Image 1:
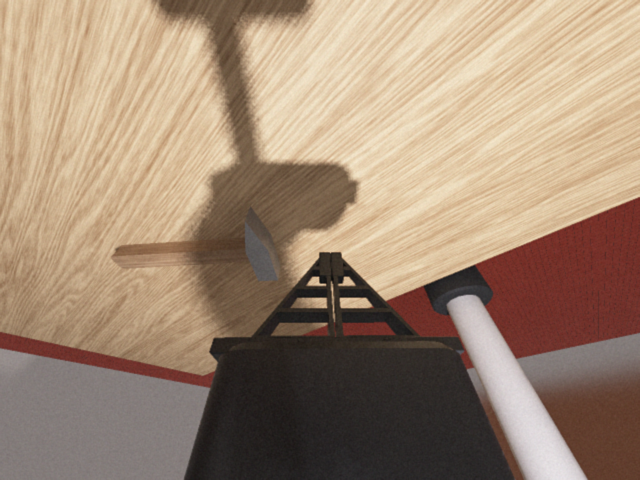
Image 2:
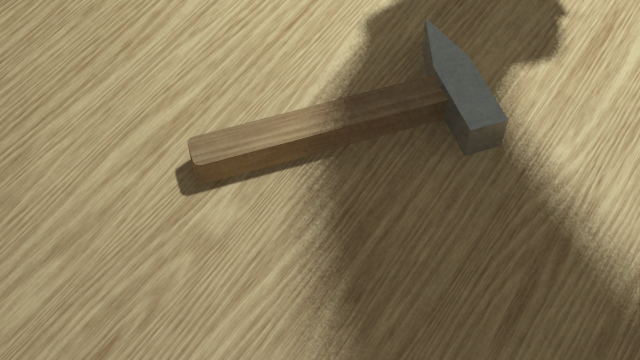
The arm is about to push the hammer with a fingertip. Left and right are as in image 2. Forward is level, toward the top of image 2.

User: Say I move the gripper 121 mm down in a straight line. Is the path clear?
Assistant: No.
